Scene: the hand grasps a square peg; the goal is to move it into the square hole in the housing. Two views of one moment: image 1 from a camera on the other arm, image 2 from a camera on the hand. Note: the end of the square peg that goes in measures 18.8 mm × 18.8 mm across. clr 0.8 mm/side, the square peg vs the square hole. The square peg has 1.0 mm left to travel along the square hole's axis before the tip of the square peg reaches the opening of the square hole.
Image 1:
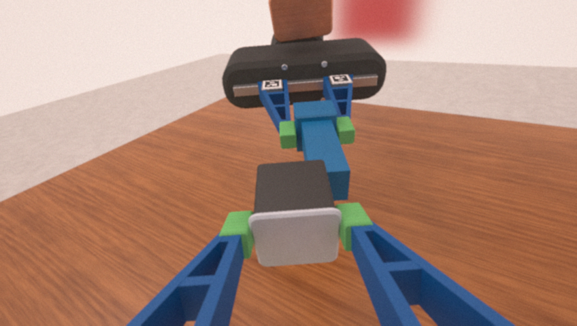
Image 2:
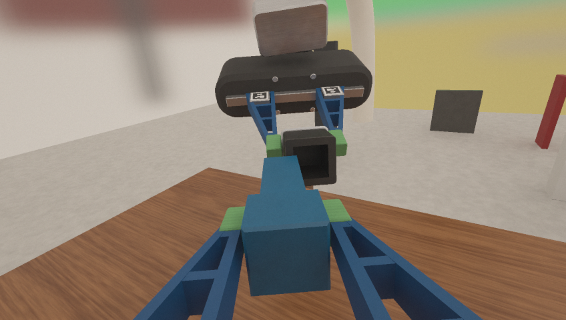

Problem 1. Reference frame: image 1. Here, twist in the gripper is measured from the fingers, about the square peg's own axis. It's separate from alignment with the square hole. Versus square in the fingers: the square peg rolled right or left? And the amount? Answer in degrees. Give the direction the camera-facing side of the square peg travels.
0°
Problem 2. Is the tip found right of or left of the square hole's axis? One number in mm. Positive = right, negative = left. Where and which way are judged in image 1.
17.4
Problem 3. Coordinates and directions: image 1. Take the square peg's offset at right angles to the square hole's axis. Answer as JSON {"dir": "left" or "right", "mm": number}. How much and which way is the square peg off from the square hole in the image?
{"dir": "right", "mm": 17.4}
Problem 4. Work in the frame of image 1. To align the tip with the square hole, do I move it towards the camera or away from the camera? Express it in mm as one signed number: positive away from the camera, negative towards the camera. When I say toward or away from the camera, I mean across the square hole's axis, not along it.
-5.8
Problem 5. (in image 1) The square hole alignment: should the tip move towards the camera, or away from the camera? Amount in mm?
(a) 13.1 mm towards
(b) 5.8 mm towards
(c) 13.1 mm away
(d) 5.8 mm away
b
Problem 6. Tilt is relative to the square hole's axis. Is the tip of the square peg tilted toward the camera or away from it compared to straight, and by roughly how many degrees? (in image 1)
Toward the camera, 4°
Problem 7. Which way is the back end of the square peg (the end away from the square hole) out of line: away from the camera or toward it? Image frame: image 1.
Away from the camera
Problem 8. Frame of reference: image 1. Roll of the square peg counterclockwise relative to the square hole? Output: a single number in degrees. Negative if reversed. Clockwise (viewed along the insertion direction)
0
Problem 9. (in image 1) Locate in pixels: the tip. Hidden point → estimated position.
[329, 187]
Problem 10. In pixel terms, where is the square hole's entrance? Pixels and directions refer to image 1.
[292, 185]
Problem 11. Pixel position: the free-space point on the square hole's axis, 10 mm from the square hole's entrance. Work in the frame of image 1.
[291, 171]
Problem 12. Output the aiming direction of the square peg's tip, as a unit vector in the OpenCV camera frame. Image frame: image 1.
[0.04, 0.58, -0.81]
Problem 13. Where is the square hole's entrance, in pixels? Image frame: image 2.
[311, 162]
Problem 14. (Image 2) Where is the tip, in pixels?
[281, 171]
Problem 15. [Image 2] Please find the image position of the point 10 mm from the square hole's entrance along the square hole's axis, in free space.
[313, 167]
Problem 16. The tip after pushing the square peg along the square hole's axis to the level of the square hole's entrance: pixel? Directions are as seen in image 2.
[281, 171]
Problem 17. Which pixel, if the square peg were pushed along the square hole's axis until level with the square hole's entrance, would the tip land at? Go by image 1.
[330, 188]
